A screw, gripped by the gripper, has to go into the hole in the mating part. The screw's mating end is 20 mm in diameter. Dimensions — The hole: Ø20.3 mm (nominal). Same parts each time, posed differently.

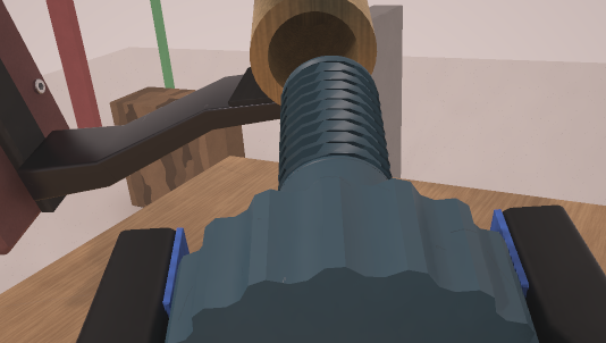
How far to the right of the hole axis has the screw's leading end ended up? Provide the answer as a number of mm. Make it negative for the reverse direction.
+2.7

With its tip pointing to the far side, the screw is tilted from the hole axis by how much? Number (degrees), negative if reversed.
-2
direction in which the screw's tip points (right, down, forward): [0.03, -0.73, 0.68]

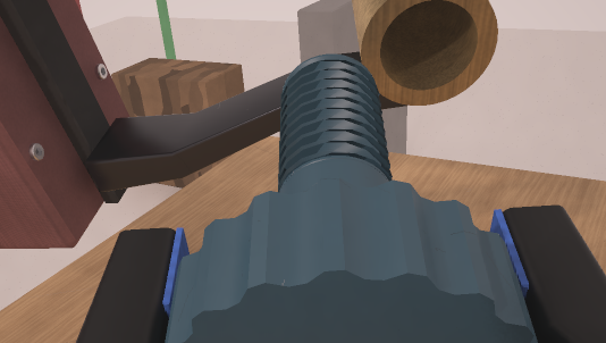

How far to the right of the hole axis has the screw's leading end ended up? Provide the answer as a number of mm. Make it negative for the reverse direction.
-21.6
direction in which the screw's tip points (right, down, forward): [0.03, -0.73, 0.68]

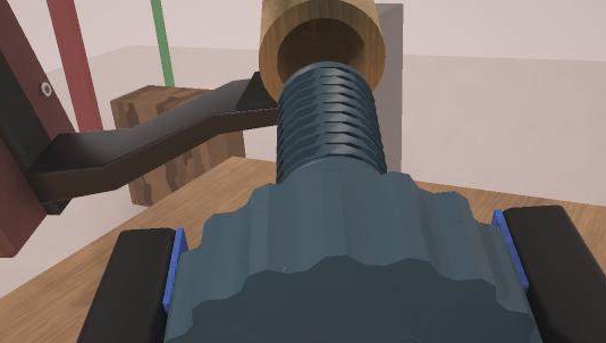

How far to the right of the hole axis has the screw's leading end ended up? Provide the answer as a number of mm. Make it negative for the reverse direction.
0.0

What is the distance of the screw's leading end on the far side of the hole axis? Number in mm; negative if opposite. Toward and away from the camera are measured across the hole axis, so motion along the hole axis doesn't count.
0.0

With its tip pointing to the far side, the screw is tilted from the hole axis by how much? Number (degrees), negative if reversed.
0
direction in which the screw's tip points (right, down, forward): [0.02, -0.71, 0.71]

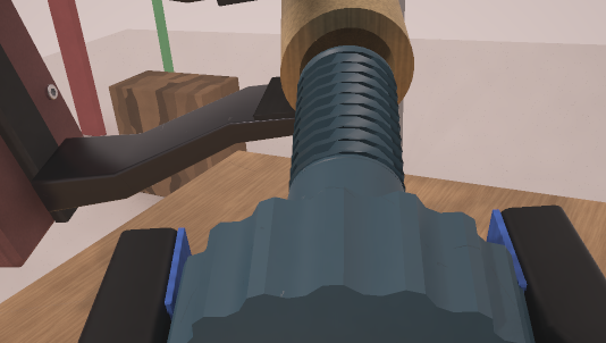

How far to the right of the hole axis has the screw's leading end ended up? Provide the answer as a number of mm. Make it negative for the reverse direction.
-0.5

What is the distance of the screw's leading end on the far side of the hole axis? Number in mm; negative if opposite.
-2.6

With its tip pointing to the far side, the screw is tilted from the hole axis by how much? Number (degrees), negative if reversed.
-3
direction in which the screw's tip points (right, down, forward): [0.08, -0.76, 0.64]

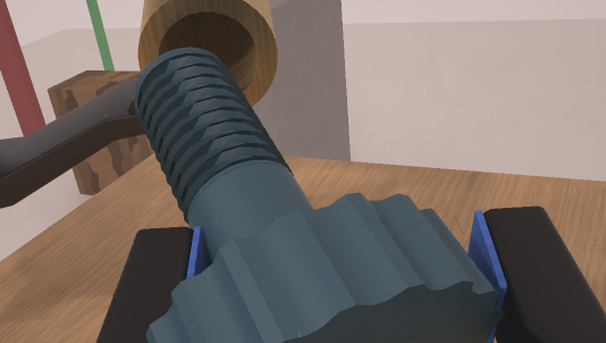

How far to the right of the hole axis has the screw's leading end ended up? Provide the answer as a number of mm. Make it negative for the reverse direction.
-5.4

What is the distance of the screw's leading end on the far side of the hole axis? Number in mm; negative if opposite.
+1.2

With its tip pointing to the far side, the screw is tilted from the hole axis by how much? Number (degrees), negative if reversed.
-5
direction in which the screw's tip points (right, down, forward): [-0.39, -0.74, 0.54]

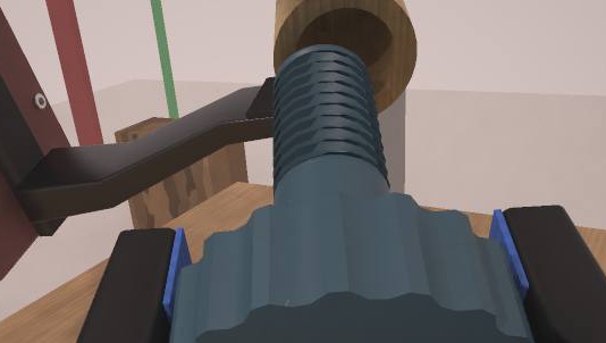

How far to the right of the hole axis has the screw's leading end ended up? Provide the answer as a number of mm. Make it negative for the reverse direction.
-5.1

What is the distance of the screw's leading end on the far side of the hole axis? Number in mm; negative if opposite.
+3.4

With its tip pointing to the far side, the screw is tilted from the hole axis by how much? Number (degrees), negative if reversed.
-9
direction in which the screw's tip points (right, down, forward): [0.00, -0.77, 0.64]

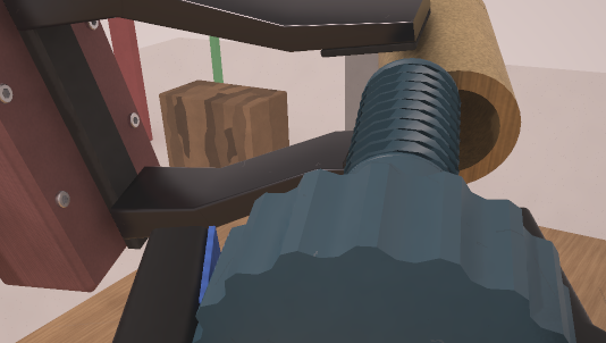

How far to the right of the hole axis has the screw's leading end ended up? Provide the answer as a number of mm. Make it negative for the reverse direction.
-6.9

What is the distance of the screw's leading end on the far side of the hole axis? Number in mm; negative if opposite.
-9.9
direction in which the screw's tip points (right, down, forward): [0.22, -0.70, 0.68]

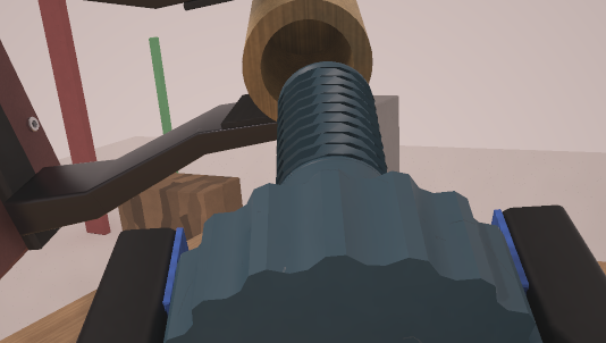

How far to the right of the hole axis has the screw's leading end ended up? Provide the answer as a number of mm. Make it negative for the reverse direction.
+3.1

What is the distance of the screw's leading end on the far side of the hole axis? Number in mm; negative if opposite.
+3.4

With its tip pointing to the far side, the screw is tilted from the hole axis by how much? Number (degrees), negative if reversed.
-8
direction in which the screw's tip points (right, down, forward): [0.02, -0.71, 0.71]
